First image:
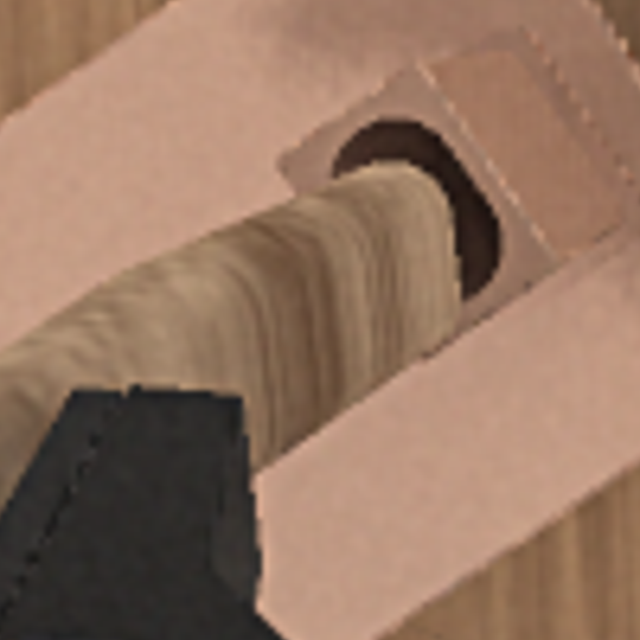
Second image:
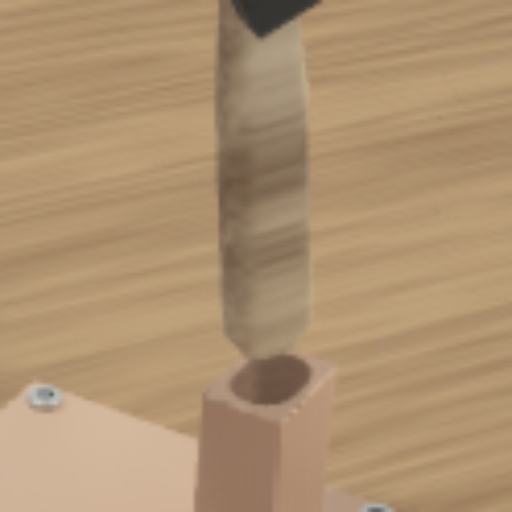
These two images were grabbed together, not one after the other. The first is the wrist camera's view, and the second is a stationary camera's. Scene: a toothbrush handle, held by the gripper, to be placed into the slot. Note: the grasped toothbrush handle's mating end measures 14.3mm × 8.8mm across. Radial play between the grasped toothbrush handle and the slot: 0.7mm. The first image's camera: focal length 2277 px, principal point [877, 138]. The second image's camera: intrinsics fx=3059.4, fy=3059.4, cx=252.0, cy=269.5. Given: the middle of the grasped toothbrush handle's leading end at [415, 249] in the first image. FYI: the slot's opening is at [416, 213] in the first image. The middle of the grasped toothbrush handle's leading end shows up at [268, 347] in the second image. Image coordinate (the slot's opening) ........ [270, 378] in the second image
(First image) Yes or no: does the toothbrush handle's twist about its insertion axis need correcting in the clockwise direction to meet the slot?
No
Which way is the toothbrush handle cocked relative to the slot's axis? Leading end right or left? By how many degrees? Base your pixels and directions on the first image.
Right, 5°
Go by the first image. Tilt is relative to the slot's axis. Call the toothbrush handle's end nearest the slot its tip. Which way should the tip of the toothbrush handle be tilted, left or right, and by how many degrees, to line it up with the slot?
Left, 5 degrees
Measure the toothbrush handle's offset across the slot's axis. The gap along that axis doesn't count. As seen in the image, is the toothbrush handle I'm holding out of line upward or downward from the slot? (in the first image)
downward
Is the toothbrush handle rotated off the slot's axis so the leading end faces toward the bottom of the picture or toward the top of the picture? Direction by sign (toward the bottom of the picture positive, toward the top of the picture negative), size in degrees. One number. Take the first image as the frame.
-4
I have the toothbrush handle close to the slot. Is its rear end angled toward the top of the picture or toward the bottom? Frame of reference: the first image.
Bottom
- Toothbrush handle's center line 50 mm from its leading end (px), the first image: [104, 424]
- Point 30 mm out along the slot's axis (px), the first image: [304, 259]
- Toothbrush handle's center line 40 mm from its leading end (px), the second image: [261, 107]
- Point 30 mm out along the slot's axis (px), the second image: [287, 208]
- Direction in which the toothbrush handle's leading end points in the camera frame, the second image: [0.03, 0.88, 0.47]
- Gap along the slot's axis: 7 mm
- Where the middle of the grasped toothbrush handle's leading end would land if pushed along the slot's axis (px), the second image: [264, 386]
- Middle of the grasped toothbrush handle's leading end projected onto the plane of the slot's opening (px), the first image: [436, 239]
